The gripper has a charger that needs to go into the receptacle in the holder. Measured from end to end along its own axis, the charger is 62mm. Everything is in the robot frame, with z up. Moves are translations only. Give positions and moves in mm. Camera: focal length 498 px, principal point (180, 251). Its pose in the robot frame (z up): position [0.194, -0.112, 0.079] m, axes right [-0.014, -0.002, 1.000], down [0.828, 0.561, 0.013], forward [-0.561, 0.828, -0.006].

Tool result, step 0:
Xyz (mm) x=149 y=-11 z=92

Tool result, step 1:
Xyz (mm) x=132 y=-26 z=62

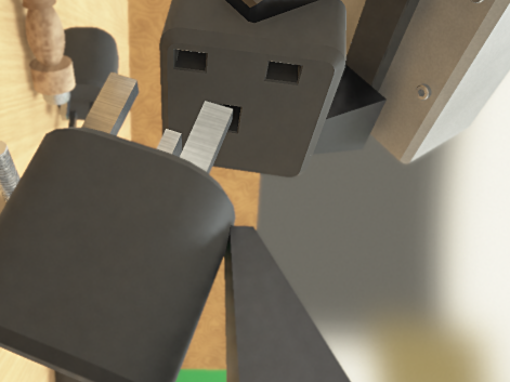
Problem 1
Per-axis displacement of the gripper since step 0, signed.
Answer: x=-17 y=-15 z=-30
